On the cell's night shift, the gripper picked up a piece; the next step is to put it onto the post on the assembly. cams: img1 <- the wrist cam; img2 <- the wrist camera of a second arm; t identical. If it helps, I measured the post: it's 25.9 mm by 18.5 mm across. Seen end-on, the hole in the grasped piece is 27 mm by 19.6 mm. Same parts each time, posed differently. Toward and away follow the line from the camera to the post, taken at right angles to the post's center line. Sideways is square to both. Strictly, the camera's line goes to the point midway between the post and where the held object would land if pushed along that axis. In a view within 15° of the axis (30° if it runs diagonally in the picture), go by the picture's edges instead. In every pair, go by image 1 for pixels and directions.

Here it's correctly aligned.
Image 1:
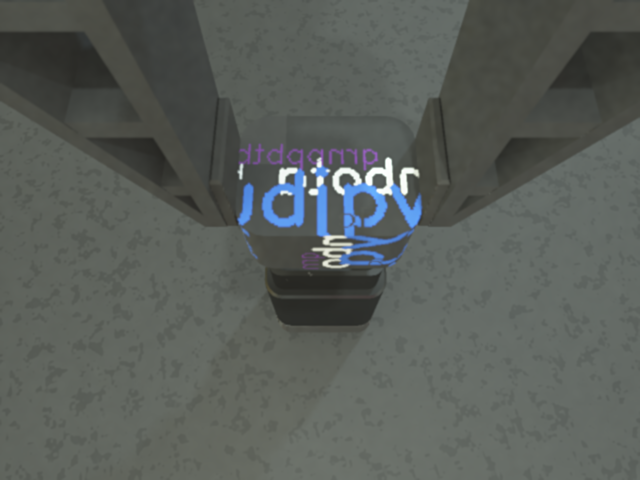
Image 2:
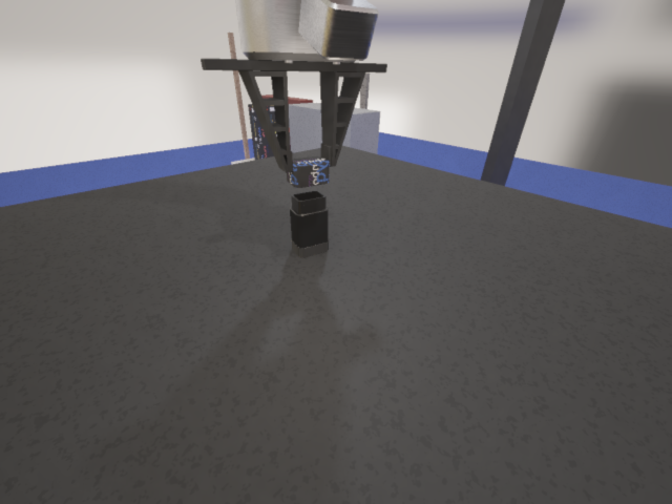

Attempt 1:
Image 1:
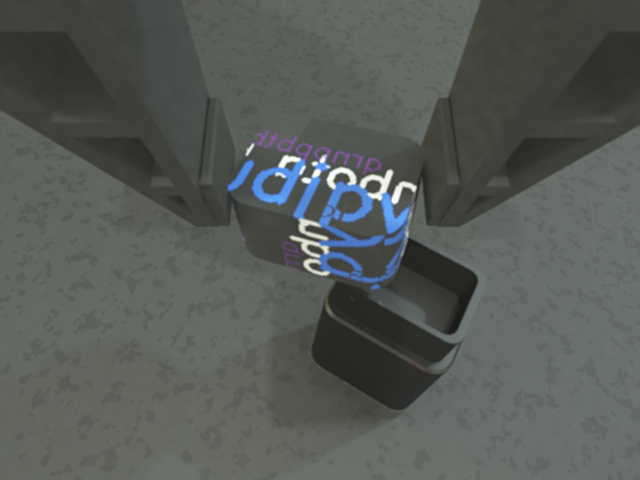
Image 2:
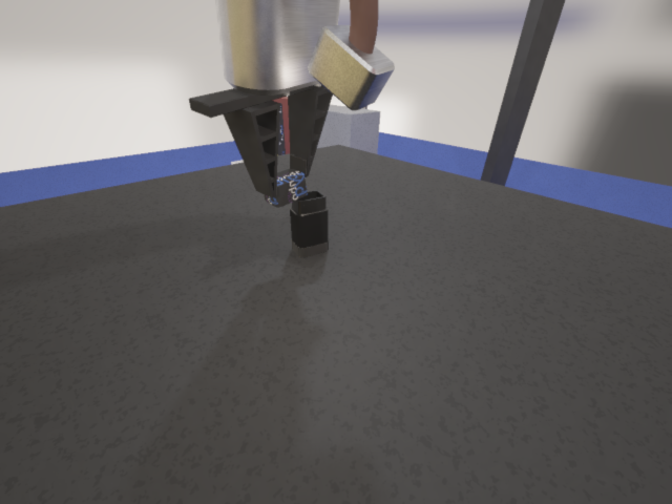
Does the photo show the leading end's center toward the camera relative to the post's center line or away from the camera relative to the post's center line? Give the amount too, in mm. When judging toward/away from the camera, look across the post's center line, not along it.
away, 2 mm
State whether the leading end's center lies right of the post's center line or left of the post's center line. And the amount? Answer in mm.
left, 20 mm
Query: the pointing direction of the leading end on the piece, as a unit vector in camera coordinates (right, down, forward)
[0.04, 0.59, 0.81]

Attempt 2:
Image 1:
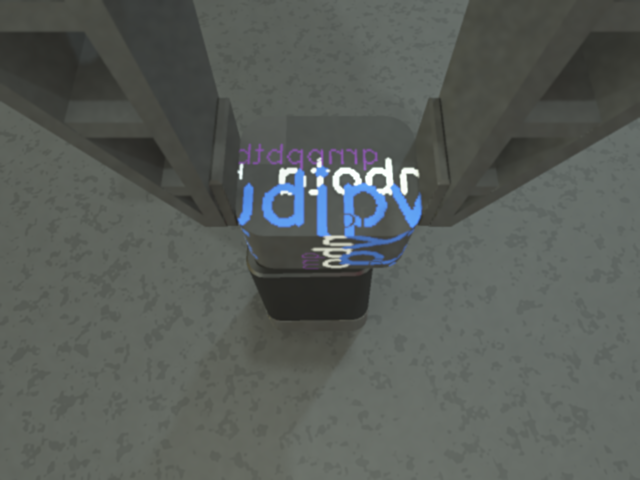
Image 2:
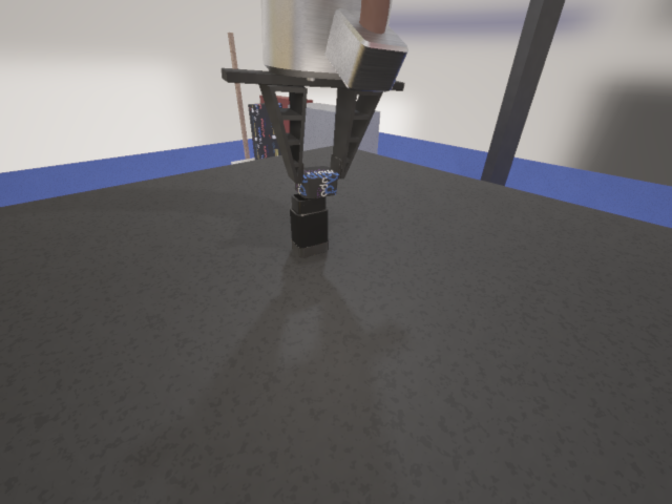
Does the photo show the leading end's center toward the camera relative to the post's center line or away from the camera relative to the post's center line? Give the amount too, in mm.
toward, 5 mm
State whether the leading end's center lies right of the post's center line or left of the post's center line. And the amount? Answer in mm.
right, 4 mm
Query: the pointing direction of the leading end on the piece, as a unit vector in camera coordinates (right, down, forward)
[0.00, 0.38, 0.93]

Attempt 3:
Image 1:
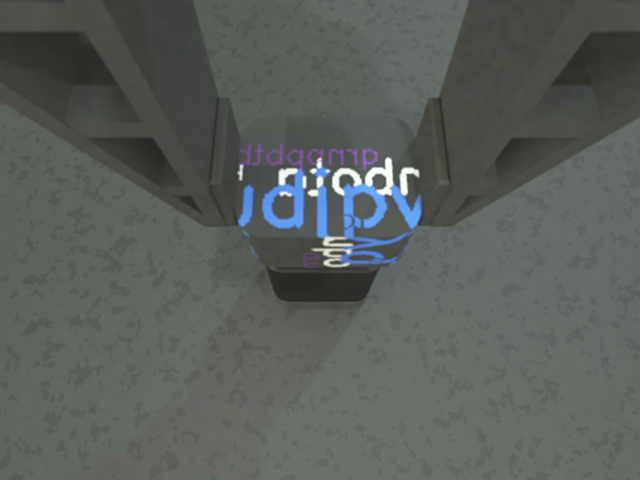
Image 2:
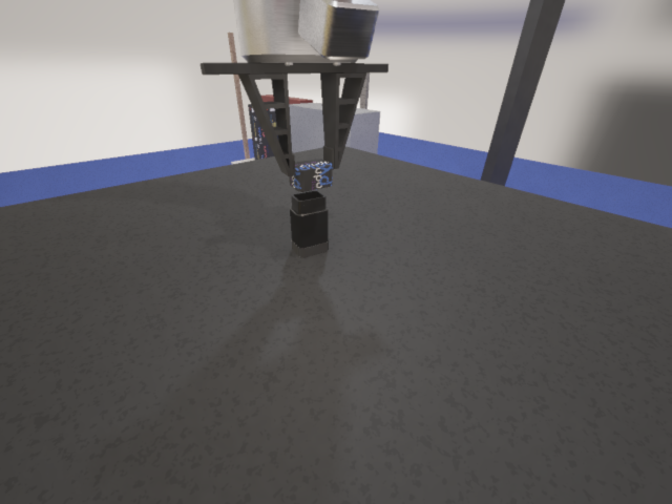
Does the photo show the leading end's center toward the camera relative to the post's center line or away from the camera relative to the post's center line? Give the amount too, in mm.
toward, 5 mm
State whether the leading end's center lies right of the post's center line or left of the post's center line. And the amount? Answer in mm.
right, 1 mm
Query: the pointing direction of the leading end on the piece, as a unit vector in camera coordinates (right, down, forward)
[0.01, 0.35, 0.94]
